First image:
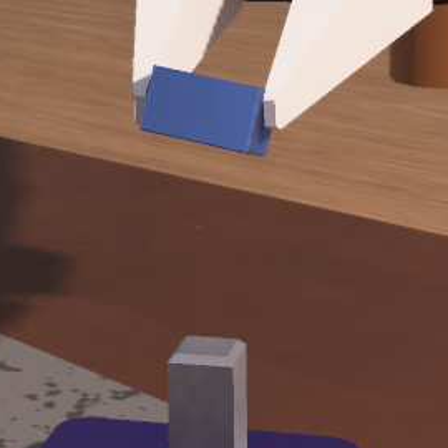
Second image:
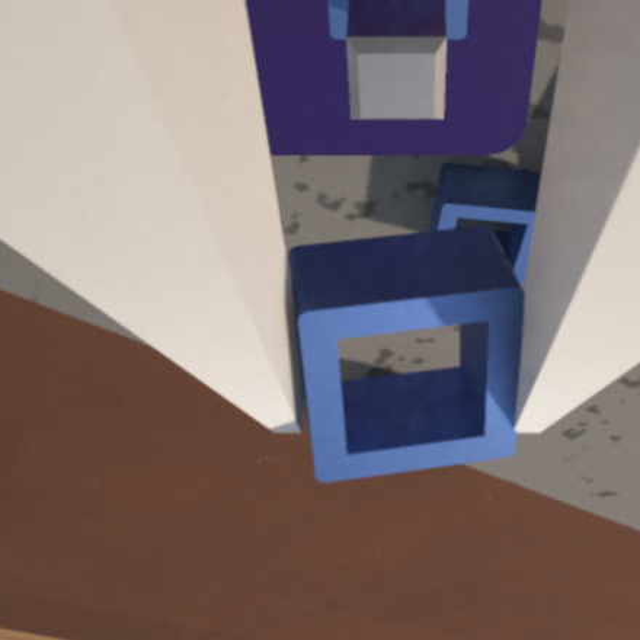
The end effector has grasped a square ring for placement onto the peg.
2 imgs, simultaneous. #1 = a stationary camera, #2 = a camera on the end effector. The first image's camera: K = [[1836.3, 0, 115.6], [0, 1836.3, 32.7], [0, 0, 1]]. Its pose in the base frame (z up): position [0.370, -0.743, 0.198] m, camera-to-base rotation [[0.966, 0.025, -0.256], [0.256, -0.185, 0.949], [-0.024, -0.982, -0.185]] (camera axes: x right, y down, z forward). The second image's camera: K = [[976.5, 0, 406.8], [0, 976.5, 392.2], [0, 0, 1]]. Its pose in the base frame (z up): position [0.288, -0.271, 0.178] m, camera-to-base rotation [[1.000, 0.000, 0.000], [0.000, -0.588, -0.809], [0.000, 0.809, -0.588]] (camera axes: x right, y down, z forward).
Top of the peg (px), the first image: (207, 346)
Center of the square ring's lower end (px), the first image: (203, 143)
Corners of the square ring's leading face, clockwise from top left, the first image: (138, 129), (161, 133), (266, 156), (249, 154)
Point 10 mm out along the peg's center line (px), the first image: (206, 303)
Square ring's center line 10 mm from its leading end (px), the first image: (213, 98)
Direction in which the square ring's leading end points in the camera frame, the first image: [-0.21, 0.98, -0.03]
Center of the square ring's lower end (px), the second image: (394, 320)
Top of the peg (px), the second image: (396, 86)
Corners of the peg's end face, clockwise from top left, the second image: (357, 53), (435, 53), (433, 117), (360, 117)
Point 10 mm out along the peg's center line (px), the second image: (396, 129)
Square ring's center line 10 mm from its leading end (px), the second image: (408, 368)
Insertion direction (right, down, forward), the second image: [0.00, -0.81, 0.59]
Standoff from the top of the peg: 46.4 mm
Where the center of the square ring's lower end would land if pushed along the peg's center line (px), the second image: (396, 87)
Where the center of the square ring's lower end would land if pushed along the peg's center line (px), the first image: (207, 346)
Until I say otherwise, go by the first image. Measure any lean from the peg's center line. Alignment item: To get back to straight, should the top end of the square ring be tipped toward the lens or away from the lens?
The top end should be tipped 13° toward the lens.
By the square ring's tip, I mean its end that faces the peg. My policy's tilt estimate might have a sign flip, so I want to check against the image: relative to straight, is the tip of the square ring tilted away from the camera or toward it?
The tip is tilted toward the camera.
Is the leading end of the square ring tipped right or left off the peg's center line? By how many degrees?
13° left
